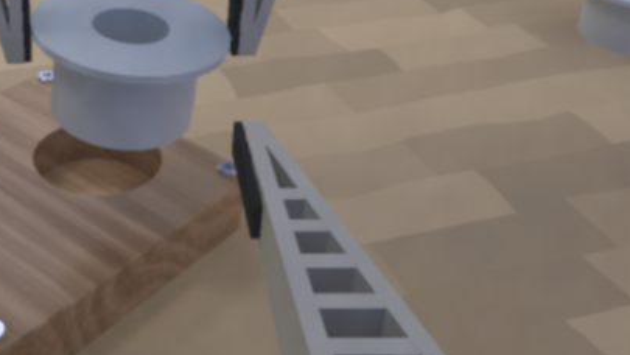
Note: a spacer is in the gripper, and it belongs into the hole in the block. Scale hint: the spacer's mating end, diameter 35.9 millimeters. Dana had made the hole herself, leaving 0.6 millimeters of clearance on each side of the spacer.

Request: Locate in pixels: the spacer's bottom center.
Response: (121, 109)

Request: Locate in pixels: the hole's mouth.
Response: (97, 156)

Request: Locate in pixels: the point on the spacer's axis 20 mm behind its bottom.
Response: (129, 39)

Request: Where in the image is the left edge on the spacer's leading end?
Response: (50, 103)

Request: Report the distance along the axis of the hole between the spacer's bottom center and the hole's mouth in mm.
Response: 27.6 mm

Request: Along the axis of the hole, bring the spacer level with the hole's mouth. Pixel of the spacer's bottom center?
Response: (118, 197)

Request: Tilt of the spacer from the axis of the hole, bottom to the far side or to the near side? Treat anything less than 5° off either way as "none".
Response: none

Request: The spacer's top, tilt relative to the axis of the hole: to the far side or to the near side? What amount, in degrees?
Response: Near side, 1°

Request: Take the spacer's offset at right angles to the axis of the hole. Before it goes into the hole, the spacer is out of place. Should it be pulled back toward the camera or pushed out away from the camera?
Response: Pushed out

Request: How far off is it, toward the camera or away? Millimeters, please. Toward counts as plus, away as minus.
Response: +19.3 mm

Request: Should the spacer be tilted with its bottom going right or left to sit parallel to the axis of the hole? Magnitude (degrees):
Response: Right, 4°

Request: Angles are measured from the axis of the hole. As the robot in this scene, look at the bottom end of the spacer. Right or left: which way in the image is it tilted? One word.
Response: left

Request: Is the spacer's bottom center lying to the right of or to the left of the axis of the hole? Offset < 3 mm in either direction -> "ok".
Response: Right

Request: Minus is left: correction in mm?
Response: -6.1 mm

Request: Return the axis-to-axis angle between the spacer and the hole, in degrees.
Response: 4°
